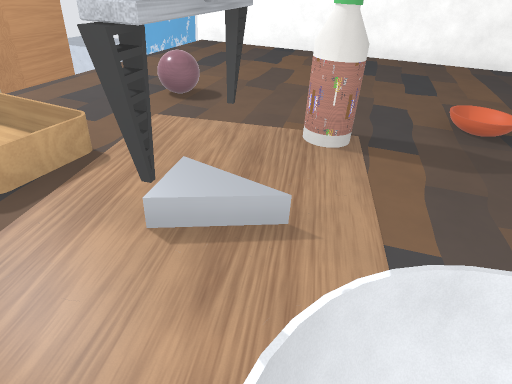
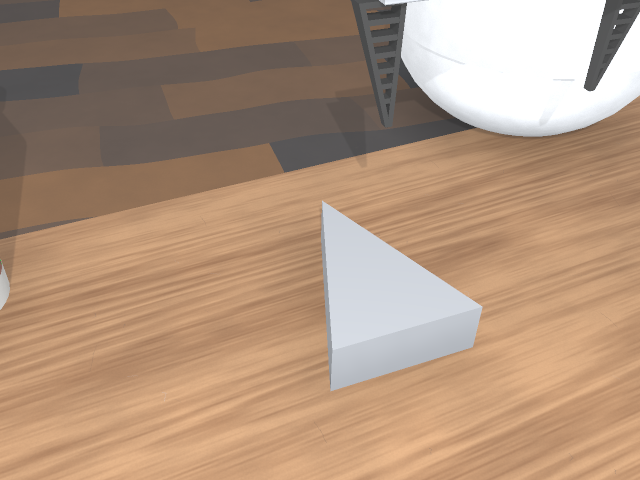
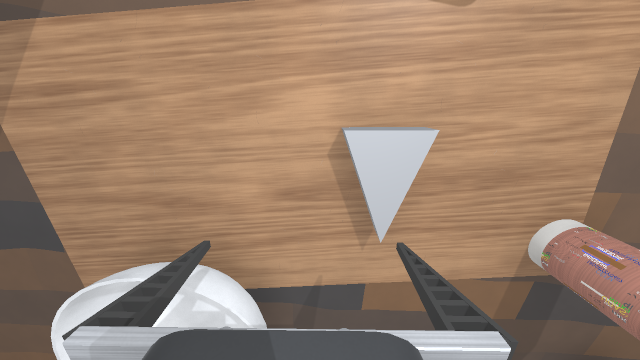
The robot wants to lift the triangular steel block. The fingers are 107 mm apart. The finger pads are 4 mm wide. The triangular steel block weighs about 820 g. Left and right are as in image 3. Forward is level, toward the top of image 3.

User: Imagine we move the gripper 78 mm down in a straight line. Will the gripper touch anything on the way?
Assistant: Yes.
